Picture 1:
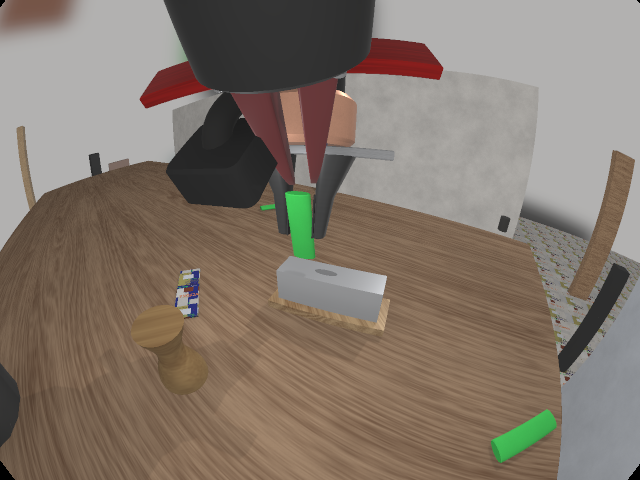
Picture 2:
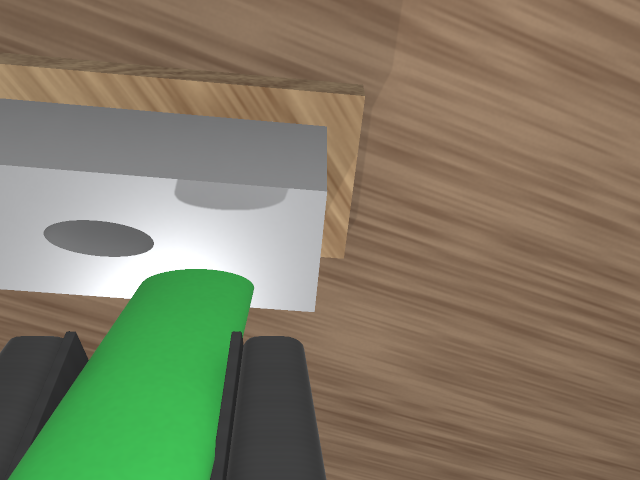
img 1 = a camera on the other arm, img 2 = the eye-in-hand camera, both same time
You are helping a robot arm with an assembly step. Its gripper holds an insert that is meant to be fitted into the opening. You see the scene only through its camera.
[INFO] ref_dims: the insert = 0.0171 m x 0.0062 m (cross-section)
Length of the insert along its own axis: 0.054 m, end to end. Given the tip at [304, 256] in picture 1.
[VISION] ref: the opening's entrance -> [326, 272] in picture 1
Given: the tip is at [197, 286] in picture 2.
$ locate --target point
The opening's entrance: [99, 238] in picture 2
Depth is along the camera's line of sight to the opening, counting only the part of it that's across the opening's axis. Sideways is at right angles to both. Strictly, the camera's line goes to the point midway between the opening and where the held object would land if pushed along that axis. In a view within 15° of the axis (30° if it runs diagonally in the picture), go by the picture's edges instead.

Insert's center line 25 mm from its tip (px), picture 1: [301, 229]
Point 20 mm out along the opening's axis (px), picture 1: [327, 249]
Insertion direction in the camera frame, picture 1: [-0.03, 0.90, 0.43]
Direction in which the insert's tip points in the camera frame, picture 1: [0.04, 0.80, 0.60]
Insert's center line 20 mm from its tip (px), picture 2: [164, 358]
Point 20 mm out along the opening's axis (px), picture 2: [48, 318]
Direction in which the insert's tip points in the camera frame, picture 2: [-0.01, -0.35, 0.94]
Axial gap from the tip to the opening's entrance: 9.8 mm
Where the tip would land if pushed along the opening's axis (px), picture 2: [209, 250]
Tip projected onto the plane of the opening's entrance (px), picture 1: [304, 267]
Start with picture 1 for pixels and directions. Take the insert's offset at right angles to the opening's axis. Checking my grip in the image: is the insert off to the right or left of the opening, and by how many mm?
Left, 16.5 mm
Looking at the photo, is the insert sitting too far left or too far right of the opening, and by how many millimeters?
Too far left, 16.5 mm
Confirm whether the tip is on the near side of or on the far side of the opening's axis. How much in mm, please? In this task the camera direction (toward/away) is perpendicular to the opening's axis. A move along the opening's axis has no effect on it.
6.9 mm to the far side
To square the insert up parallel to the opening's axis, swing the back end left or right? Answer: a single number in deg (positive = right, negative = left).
4
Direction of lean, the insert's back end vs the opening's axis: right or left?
Left
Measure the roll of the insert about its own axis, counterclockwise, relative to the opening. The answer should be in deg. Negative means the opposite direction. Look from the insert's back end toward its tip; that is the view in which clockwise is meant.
5
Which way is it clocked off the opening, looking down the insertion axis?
Counterclockwise
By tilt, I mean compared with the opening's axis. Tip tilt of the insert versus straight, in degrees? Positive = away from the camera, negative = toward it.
+11°
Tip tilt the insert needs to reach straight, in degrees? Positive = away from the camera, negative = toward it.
-11°
